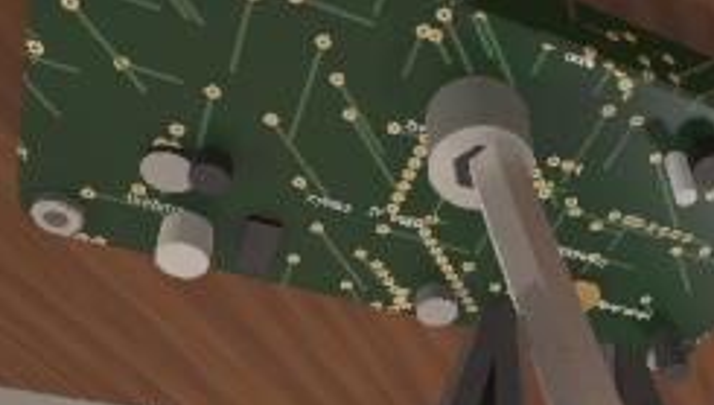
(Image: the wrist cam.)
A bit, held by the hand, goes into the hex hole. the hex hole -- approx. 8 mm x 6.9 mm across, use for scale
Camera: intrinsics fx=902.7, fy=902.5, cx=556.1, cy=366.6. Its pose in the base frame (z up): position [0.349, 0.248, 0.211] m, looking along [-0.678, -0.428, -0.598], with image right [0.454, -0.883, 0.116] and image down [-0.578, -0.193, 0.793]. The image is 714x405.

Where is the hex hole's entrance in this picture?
[481, 169]
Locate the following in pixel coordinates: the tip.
[495, 165]
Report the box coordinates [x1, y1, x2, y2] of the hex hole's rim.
[453, 145, 509, 192]
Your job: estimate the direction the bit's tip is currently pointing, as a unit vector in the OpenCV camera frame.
[-0.27, -0.75, 0.61]
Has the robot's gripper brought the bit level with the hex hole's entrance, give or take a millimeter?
Yes
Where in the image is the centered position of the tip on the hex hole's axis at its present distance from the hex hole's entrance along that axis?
[482, 172]
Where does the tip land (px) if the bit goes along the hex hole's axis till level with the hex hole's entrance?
[494, 161]
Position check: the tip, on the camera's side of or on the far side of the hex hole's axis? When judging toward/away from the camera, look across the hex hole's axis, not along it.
Camera's side
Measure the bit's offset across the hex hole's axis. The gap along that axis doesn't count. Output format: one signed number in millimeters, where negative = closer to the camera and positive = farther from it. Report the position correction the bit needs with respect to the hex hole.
1
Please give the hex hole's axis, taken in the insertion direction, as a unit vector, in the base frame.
[0.00, 0.00, -1.00]
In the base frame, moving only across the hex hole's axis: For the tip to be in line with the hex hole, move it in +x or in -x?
-x
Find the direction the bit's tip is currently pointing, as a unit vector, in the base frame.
[-0.10, 0.12, -0.99]
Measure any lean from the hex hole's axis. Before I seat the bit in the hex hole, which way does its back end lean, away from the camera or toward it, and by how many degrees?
Toward the camera, by 2 degrees.
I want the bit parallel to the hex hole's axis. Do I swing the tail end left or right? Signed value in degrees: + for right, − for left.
-9
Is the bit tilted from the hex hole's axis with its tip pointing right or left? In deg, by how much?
Left, 9°
